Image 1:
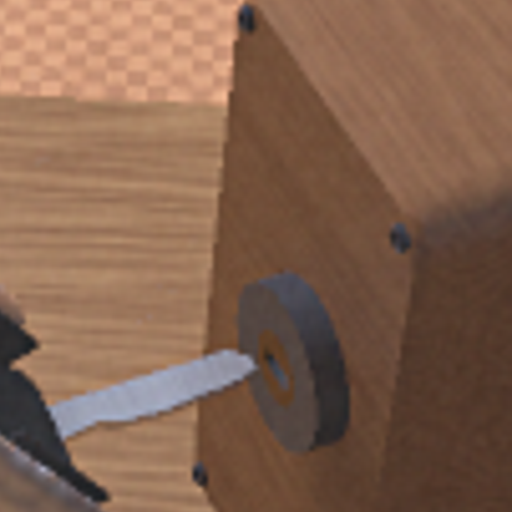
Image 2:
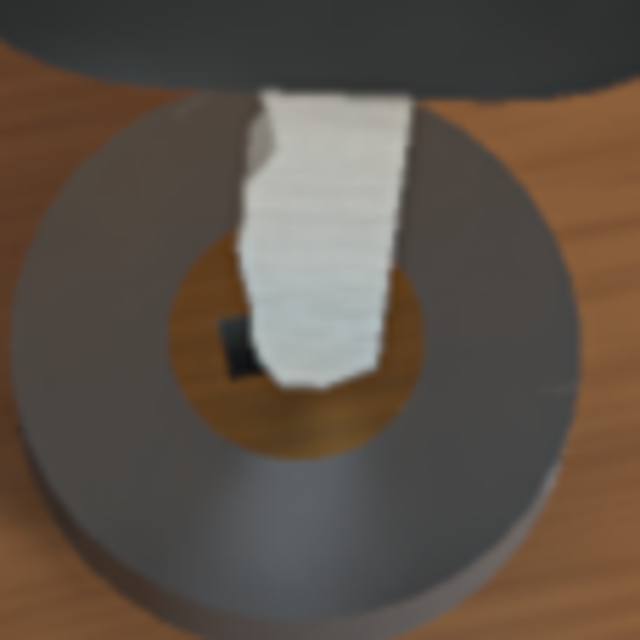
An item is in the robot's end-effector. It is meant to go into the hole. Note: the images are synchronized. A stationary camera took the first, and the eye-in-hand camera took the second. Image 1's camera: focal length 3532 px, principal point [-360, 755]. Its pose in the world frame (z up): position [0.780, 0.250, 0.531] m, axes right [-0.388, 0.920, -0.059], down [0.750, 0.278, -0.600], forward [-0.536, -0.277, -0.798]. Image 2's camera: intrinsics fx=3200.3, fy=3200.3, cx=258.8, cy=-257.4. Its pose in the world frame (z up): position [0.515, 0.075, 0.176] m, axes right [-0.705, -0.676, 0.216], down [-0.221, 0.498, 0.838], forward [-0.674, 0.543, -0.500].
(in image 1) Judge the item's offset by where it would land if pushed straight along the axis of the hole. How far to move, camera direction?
2.5 mm away from the camera.

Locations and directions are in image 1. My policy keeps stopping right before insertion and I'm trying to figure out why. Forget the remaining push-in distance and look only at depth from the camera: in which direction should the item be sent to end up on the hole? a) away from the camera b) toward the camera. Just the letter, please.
a

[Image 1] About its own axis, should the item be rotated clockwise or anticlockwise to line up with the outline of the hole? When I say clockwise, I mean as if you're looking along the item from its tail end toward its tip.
anticlockwise

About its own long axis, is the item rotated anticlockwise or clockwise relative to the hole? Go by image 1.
clockwise

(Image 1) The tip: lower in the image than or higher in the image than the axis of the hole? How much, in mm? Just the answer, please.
higher, 1.5 mm

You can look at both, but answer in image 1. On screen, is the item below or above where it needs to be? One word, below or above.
above
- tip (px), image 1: [251, 366]
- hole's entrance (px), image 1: [276, 368]
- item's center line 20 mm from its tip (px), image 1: [133, 403]
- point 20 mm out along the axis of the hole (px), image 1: [158, 405]
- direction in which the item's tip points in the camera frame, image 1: [0.94, -0.31, 0.16]
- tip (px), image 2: [303, 360]
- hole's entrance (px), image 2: [296, 335]
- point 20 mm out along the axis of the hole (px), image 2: [311, 169]
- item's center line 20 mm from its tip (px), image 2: [317, 192]
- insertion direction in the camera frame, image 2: [-0.02, 0.52, 0.86]
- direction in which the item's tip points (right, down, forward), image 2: [-0.02, 0.51, 0.86]
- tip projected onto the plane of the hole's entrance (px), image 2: [300, 393]
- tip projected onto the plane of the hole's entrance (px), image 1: [278, 357]
